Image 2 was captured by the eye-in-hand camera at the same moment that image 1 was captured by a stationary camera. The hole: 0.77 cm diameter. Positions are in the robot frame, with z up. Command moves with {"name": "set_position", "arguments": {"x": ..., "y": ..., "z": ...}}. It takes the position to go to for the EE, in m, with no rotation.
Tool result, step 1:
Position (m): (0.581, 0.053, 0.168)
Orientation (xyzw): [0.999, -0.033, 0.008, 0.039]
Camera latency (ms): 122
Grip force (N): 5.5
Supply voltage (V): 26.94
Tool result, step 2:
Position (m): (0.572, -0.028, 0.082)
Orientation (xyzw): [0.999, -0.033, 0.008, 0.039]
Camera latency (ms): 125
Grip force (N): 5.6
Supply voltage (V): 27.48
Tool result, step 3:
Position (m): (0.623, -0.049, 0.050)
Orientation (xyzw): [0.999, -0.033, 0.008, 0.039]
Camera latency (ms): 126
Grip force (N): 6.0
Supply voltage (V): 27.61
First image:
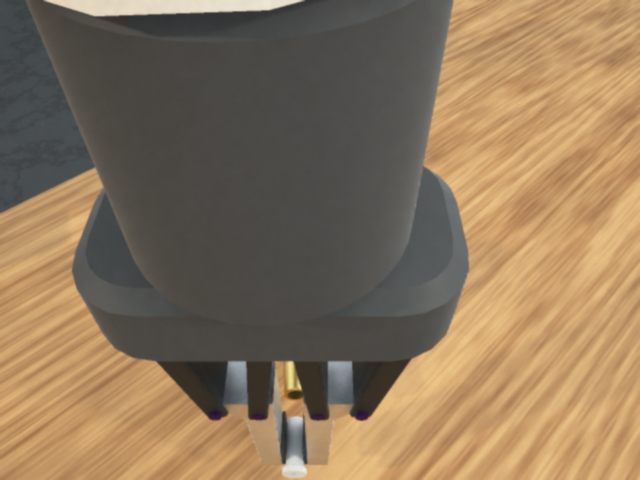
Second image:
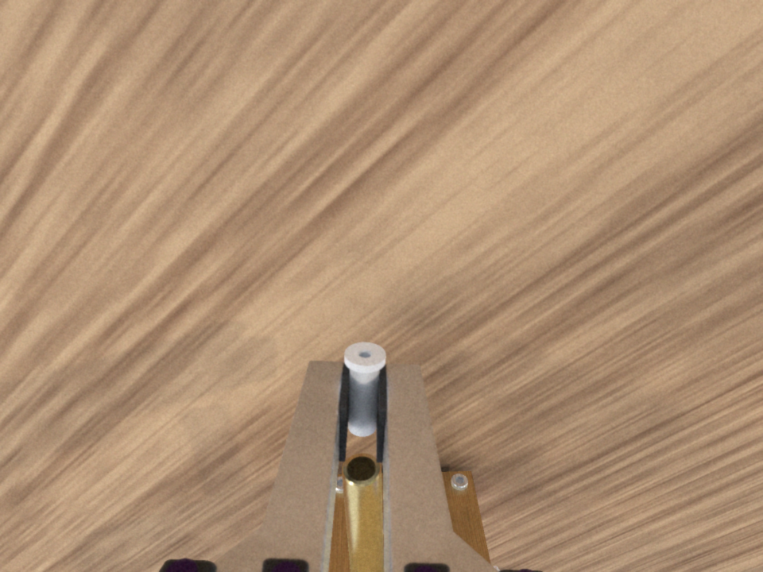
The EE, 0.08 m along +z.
{"name": "set_position", "arguments": {"x": 0.623, "y": -0.049, "z": 0.130}}
